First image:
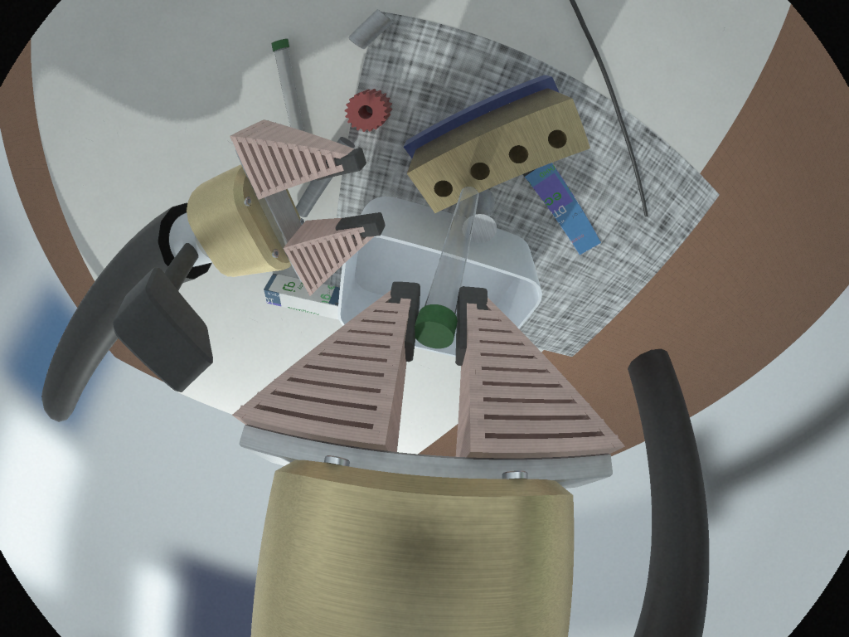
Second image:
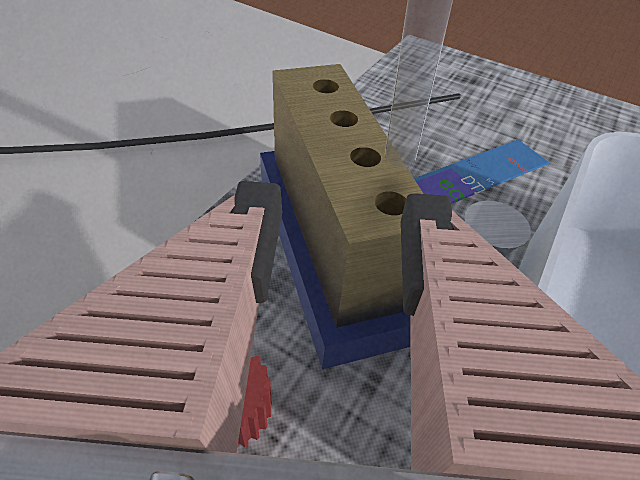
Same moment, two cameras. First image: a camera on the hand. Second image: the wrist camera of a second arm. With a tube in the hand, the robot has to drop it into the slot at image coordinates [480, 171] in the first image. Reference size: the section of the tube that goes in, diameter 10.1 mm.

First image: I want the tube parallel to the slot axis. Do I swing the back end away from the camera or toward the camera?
away
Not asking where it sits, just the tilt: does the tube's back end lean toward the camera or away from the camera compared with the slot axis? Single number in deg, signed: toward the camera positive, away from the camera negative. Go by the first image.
3.2
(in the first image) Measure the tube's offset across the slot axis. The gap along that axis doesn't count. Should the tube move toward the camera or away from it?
toward
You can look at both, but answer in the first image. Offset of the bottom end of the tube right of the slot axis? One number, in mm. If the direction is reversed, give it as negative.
-7
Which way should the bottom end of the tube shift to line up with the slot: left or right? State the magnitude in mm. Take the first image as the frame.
right, 7 mm
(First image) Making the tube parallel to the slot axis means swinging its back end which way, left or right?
right
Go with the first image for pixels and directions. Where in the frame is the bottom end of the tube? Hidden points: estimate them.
(469, 194)
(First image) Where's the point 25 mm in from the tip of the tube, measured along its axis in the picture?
(464, 214)
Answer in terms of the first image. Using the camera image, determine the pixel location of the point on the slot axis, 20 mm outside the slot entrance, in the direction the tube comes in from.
(483, 185)
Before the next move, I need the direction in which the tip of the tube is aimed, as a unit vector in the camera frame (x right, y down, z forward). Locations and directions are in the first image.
[0.22, -0.72, 0.65]
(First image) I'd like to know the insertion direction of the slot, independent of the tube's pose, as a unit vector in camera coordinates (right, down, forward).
[0.08, -0.76, 0.65]
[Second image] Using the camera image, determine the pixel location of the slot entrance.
(365, 156)
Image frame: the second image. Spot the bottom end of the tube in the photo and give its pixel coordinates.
(400, 156)
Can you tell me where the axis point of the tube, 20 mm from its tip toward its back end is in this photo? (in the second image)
(409, 106)
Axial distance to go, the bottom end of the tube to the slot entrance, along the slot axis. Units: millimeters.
7 mm
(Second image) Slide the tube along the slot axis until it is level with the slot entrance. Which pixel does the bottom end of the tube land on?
(396, 173)
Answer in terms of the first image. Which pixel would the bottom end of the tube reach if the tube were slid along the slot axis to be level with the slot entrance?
(469, 189)
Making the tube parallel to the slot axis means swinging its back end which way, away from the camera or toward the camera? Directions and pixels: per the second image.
away
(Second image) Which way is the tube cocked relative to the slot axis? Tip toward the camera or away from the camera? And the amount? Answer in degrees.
away, 7.9 degrees
